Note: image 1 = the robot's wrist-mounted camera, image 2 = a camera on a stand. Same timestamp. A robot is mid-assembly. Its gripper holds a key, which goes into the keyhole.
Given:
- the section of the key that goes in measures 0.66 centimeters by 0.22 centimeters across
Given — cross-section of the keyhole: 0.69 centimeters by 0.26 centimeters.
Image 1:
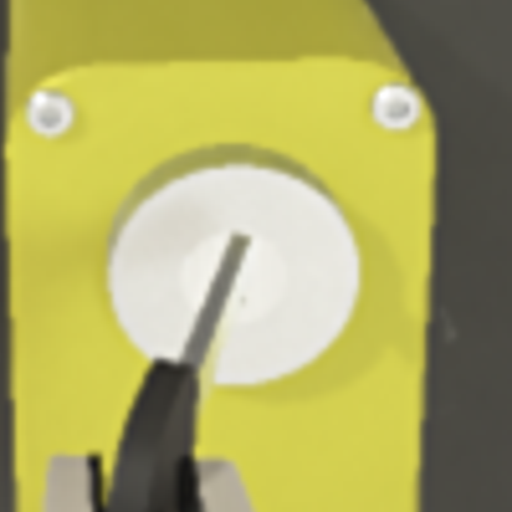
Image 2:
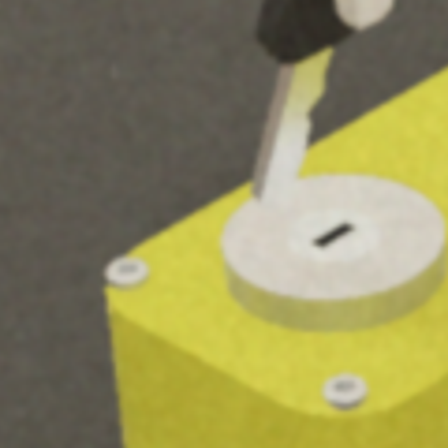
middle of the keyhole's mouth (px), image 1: (234, 278)
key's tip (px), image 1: (246, 246)
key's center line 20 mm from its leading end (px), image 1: (204, 353)
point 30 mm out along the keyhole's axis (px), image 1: (277, 454)
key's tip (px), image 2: (269, 203)
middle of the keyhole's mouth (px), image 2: (333, 235)
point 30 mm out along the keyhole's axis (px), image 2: (320, 40)
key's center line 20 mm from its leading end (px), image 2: (297, 98)
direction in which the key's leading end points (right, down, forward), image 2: [-0.21, 0.60, 0.77]
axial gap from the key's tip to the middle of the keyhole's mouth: 11 mm
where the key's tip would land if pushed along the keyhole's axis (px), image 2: (275, 272)
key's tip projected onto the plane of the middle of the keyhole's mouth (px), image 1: (232, 195)
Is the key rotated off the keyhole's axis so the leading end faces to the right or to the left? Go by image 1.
right
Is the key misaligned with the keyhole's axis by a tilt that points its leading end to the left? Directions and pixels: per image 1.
no
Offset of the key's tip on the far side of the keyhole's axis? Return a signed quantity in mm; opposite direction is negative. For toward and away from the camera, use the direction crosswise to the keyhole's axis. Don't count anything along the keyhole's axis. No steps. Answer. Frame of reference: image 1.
-11
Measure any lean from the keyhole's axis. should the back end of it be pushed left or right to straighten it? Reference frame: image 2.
left
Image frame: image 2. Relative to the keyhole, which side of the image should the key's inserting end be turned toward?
Right
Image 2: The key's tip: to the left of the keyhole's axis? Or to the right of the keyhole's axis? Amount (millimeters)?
8 mm left
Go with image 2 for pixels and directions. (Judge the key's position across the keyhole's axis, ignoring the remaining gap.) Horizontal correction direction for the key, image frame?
right
